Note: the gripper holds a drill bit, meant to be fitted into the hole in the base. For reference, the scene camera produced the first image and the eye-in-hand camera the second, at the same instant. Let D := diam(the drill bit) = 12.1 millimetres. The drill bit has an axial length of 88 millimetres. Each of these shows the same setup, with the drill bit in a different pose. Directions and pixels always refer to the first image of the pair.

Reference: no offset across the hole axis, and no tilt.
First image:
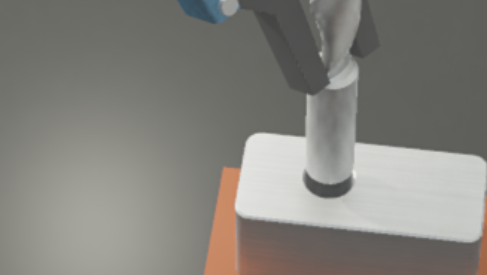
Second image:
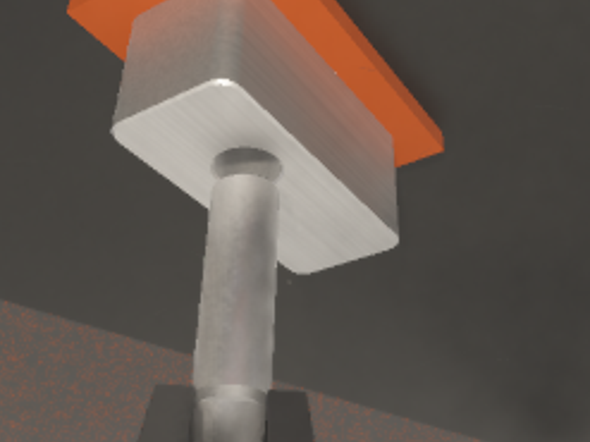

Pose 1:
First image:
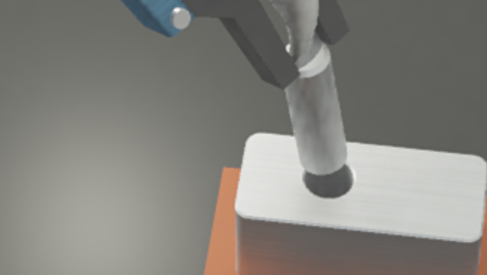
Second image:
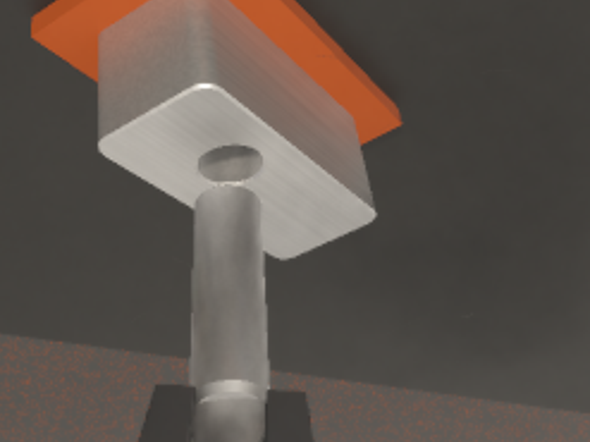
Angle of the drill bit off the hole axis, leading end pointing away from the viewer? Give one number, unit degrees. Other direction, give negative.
-1

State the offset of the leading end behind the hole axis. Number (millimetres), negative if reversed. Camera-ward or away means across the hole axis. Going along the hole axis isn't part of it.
0
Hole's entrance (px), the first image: [329, 177]
